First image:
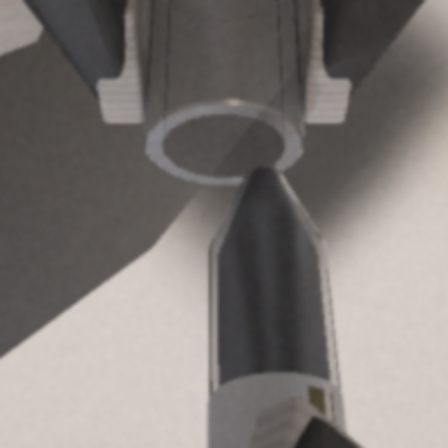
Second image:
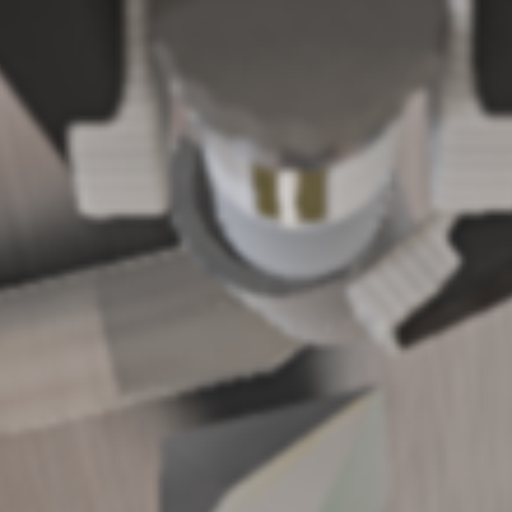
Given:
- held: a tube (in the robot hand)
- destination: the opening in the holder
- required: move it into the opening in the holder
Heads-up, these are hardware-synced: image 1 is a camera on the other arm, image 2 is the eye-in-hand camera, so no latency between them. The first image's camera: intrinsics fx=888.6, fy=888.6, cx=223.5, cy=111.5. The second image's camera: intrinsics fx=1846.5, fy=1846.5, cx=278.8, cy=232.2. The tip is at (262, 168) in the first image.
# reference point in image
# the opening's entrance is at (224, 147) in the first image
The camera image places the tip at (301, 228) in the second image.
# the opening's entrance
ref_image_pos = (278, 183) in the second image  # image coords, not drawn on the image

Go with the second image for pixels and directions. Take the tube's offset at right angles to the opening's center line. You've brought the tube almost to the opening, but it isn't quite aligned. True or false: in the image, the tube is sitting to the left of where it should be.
False

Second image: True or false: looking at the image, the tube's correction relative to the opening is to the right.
False

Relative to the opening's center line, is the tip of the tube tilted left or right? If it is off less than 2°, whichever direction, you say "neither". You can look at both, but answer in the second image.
left

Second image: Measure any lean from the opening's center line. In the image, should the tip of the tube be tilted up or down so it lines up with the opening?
up

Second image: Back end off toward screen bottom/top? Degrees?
Toward screen top, 4°

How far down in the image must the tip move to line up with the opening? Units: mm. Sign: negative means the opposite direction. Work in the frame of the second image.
-4.3

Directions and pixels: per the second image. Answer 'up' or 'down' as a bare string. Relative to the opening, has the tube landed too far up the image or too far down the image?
down
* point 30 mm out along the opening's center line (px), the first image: (224, 398)
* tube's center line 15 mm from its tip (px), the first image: (268, 277)
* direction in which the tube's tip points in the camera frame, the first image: [-0.01, -0.75, 0.66]
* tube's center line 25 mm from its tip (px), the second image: (300, 148)
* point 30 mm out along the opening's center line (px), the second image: (223, 108)
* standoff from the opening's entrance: 2.3 mm
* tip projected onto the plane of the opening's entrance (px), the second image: (304, 232)
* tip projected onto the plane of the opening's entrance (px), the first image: (262, 152)
